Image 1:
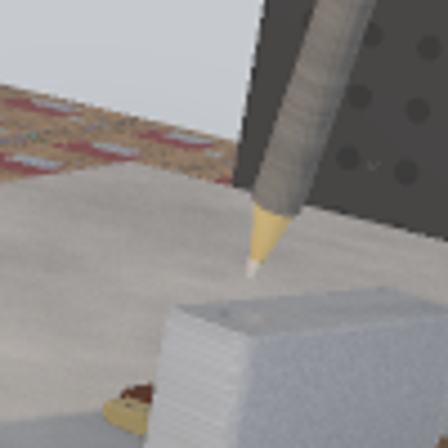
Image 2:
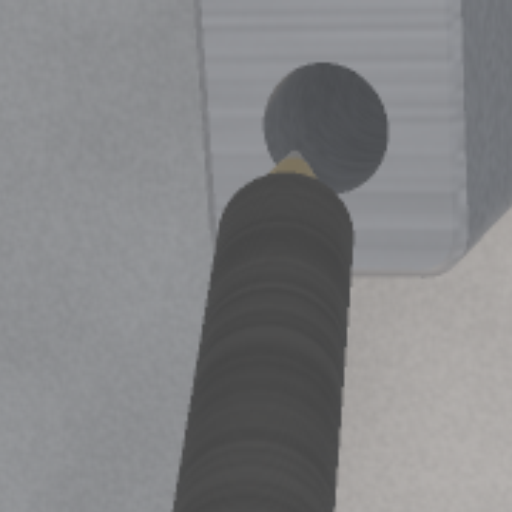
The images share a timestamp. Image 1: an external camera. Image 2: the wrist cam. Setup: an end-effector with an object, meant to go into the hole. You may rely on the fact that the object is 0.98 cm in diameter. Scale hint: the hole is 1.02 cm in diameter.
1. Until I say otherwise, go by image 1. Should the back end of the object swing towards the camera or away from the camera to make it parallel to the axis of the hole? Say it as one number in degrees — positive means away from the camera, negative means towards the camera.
15

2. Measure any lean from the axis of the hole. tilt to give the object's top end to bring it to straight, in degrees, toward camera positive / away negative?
-15°
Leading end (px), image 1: (251, 277)

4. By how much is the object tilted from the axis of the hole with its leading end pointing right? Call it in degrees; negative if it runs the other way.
-8

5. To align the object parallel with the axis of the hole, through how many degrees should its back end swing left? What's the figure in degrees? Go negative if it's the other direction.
8
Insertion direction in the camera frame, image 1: [-0.18, 0.98, 0.09]
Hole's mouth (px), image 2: (325, 129)
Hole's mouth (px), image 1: (244, 317)
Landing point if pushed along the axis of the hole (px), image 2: (326, 131)
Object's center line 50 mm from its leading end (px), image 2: (261, 443)
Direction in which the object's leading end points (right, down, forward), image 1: [-0.31, 0.89, 0.34]
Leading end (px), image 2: (295, 157)
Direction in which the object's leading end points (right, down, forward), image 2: [0.10, -0.58, 0.81]

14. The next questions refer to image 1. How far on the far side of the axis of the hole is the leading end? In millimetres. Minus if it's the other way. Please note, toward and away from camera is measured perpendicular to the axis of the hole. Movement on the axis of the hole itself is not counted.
-0.2
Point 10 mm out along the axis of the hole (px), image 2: (284, 162)
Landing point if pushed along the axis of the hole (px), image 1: (243, 317)
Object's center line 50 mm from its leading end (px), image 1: (333, 39)

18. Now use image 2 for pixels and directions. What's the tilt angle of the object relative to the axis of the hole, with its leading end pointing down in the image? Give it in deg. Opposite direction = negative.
-5

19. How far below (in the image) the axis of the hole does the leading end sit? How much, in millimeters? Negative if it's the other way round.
0.2
